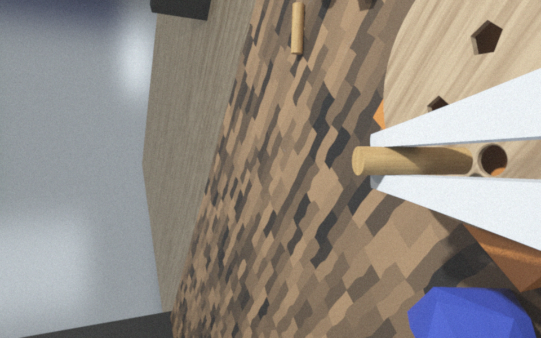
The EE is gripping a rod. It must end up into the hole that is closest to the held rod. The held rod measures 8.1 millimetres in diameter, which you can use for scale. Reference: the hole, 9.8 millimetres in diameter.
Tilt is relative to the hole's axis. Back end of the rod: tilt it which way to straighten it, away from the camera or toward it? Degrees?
Toward the camera, 14°
